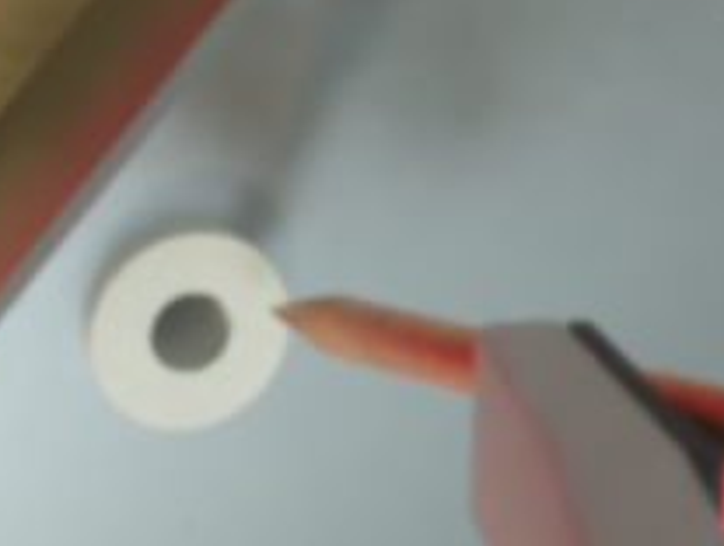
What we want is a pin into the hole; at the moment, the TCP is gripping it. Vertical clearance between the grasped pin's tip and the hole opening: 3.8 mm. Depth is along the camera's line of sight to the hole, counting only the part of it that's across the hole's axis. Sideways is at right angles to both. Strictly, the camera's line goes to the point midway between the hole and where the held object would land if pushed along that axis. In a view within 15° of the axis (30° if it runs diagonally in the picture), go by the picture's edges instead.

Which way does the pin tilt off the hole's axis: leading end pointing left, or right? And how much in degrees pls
22 deg left
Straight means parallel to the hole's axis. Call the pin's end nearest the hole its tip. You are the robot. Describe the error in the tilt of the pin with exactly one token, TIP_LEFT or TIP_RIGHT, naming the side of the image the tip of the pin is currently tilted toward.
TIP_LEFT
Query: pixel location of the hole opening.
[190, 332]
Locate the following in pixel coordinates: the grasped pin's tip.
[273, 309]
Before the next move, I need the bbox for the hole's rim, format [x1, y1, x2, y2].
[149, 291, 231, 373]
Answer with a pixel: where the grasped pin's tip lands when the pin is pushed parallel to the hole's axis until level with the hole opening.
[255, 290]
